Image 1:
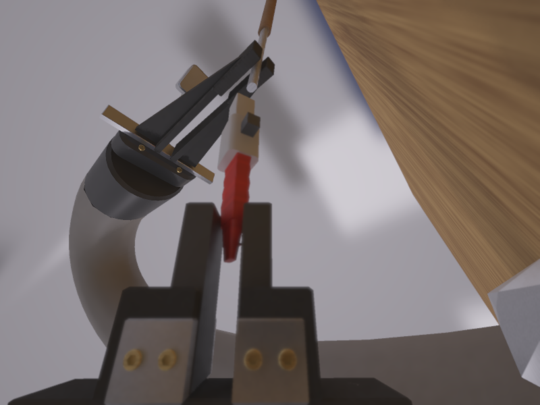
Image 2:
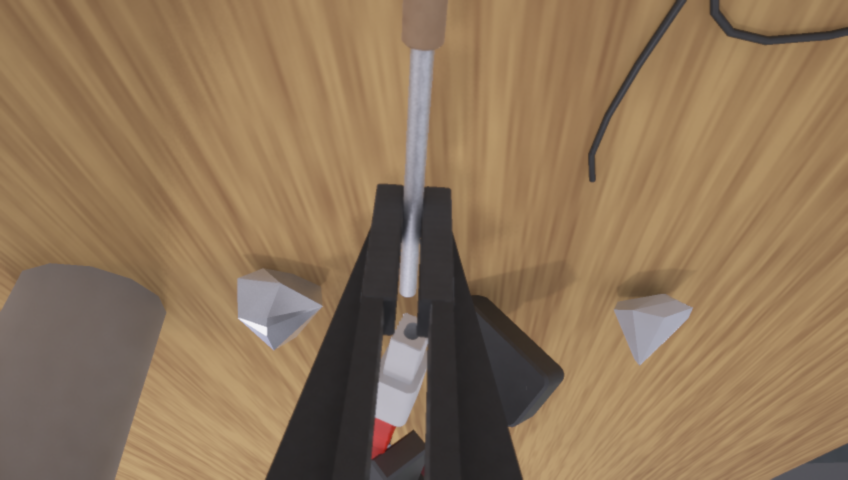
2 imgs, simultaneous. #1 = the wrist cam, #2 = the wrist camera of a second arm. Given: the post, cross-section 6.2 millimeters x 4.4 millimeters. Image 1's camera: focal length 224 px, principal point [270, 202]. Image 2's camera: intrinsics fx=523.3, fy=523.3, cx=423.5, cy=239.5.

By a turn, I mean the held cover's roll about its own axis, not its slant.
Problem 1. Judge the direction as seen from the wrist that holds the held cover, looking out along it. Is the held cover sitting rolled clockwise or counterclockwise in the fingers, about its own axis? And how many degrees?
29° clockwise
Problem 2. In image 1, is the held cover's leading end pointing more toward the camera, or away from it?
Away
